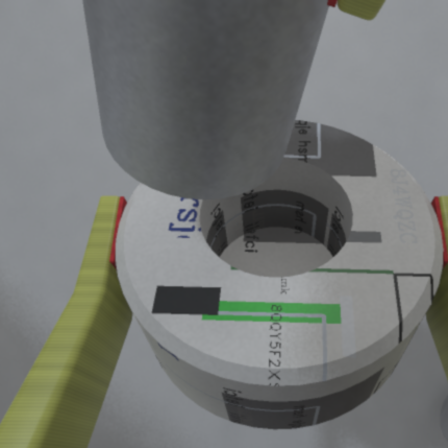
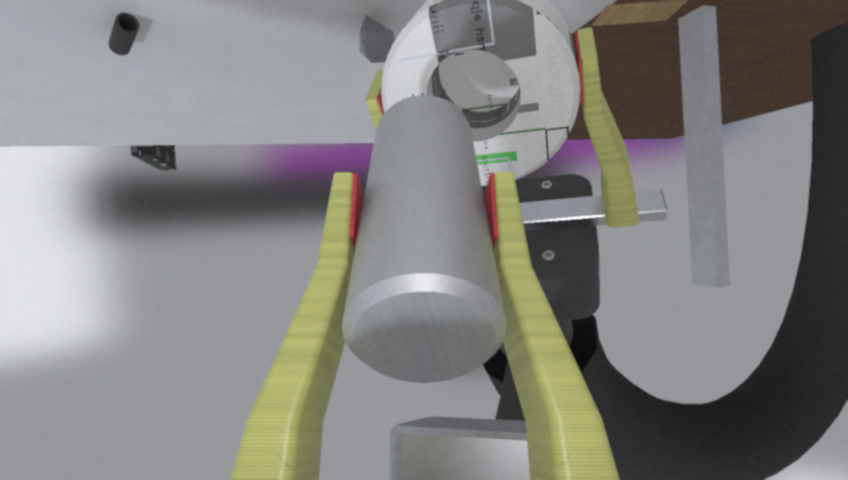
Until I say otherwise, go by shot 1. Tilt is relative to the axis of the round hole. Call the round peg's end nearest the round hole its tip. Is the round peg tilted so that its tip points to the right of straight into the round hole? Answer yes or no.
no
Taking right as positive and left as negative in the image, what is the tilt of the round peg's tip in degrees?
-11°
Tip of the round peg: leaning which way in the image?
Left
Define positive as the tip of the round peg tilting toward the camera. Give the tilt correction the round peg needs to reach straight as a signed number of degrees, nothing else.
4
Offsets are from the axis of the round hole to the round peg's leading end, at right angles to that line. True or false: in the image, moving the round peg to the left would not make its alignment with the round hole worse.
False
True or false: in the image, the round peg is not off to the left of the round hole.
False
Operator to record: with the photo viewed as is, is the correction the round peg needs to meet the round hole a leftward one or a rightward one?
Rightward
